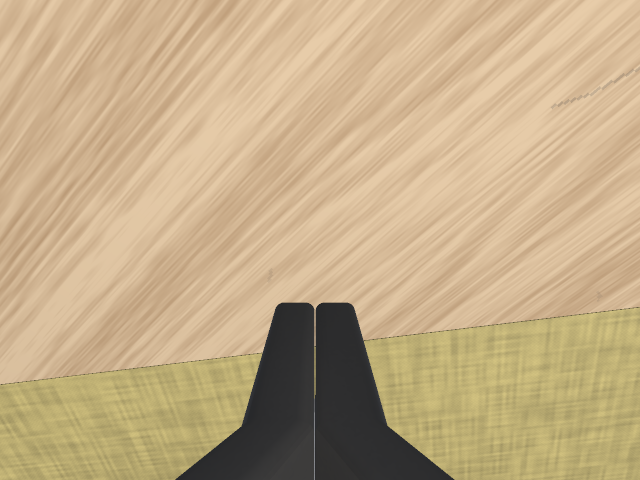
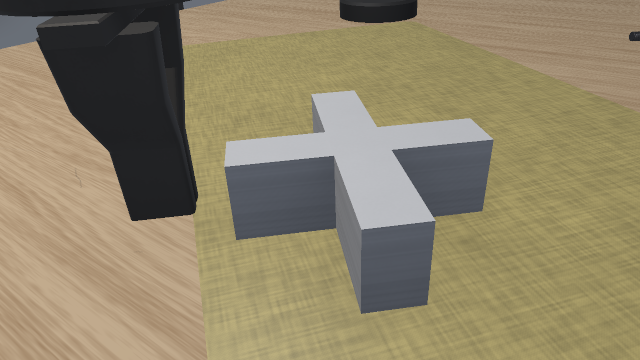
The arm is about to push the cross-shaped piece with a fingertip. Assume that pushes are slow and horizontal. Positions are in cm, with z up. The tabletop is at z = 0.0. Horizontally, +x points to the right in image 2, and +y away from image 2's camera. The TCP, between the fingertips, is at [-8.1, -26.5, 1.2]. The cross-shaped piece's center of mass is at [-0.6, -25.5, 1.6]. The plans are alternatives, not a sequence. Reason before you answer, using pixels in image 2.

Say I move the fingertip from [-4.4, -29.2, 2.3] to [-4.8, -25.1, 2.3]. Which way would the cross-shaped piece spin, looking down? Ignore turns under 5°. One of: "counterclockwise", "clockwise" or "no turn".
Center of mass: [356, 177]
Path: [248, 219] to [252, 160]
Looking along the push, its line passes 4.1 cm left of the center of mass.
Pushing on the left turns it clockwise.
Answer: clockwise

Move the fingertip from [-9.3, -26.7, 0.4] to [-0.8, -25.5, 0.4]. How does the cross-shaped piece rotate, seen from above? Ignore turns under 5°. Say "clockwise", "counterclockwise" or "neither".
Center of mass: [356, 177]
Path: [138, 226] to [353, 202]
The line of the push goes through the center of mass.
That leaves almost no lever to turn it.
Answer: neither

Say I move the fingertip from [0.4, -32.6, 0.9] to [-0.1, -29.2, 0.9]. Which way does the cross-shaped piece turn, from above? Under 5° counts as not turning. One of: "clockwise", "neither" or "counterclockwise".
Center of mass: [356, 177]
Path: [412, 327] to [380, 248]
The line of the push goes through the center of mass.
That leaves almost no lever to turn it.
Answer: neither

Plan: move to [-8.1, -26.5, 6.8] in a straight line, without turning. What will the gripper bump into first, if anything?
Path of the gripper's tip: [165, 206] to [130, 64]
Height above the table: 1.2 cm to 6.8 cm
Nothing is in the way.
Answer: Nothing

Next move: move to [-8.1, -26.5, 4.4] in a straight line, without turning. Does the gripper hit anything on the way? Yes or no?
Path of the gripper's tip: [165, 206] to [147, 131]
Height above the table: 1.2 cm to 4.4 cm
Nothing is in the way.
Answer: No

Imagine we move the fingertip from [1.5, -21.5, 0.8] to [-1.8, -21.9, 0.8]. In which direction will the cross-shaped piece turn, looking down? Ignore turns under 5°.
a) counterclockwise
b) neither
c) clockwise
Center of mass: [356, 177]
Path: [396, 149] to [328, 156]
Looking along the push, its line passes 3.6 cm right of the center of mass.
Pushing on the right turns it counterclockwise.
Answer: a

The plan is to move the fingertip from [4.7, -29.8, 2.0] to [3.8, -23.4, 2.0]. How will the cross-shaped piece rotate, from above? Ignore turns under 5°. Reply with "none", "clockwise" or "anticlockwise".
Center of mass: [356, 177]
Path: [537, 228] to [456, 141]
Looking along the push, its line passes 4.7 cm right of the center of mass.
Pushing on the right turns it counterclockwise.
Answer: anticlockwise

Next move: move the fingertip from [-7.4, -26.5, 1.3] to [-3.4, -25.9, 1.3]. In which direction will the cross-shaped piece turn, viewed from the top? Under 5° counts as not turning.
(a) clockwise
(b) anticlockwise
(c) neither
Center of mass: [356, 177]
Path: [183, 203] to [288, 192]
The line of the push goes through the center of mass.
That leaves almost no lever to turn it.
Answer: c
